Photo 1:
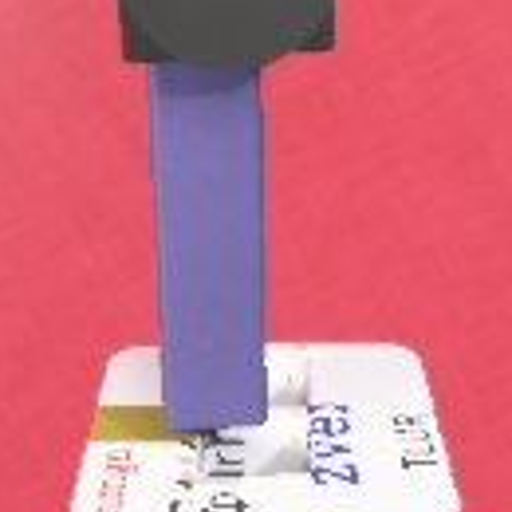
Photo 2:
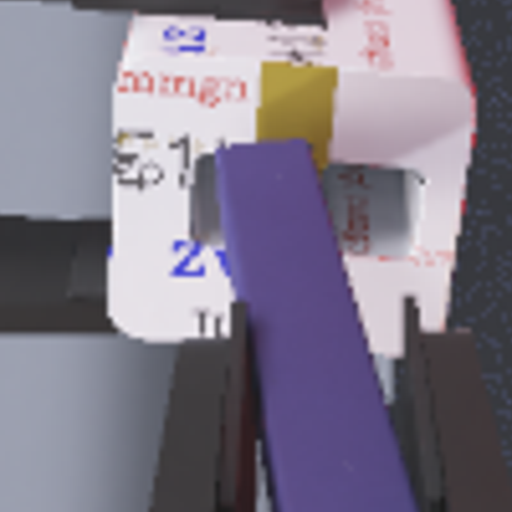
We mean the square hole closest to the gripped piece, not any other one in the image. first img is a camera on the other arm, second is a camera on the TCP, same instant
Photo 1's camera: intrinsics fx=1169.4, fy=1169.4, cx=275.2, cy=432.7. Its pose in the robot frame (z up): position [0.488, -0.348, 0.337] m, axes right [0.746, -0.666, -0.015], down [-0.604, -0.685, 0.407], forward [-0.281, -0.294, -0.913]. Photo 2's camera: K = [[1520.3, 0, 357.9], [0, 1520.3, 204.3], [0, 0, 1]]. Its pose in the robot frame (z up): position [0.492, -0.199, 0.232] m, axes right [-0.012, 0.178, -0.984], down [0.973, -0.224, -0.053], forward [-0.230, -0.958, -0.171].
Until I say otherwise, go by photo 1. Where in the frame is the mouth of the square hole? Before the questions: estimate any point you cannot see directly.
[256, 445]

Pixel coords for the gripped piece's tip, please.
[213, 412]

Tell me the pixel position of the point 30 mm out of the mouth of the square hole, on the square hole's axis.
[252, 195]

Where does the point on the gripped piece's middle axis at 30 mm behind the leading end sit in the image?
[204, 151]

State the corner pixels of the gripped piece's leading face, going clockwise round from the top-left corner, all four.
[165, 399], [253, 394], [264, 426], [170, 431]

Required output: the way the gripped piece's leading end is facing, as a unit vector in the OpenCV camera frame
[0.01, 0.93, 0.37]

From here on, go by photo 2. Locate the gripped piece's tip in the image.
[264, 181]

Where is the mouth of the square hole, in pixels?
[243, 203]

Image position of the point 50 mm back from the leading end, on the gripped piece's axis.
[319, 420]

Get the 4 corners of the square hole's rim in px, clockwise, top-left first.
[194, 153], [299, 161], [291, 251], [189, 244]

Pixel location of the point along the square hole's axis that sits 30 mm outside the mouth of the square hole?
[236, 331]

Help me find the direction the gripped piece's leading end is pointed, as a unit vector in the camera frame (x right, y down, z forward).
[-0.16, -0.47, 0.87]

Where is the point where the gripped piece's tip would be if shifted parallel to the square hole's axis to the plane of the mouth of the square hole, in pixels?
[264, 170]

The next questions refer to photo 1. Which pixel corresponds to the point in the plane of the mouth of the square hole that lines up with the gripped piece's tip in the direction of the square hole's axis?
[214, 436]

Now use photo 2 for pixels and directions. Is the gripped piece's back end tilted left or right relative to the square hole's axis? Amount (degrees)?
right, 7.0°

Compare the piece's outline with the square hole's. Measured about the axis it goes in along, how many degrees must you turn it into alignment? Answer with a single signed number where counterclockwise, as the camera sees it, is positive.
-6.9 degrees

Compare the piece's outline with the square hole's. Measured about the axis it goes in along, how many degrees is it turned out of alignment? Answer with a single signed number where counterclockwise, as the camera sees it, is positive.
+6.9 degrees

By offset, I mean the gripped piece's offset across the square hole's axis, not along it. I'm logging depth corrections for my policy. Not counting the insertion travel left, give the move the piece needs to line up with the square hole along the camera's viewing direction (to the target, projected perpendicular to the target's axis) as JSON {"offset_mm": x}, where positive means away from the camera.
{"offset_mm": 4.9}

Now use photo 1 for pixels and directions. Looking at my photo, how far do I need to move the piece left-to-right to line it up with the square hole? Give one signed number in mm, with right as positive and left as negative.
+4.9 mm

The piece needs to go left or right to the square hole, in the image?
Right
